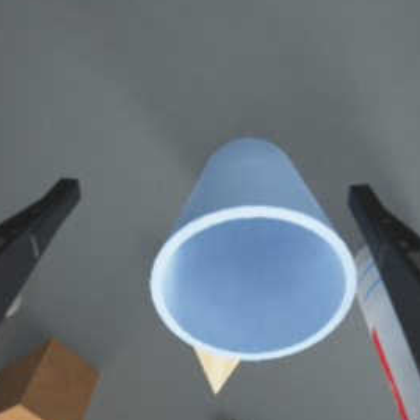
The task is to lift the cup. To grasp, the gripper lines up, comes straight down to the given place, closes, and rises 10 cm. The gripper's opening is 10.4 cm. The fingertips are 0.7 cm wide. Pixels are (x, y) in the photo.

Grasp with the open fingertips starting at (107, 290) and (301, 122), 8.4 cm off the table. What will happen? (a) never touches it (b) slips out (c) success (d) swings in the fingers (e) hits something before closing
b
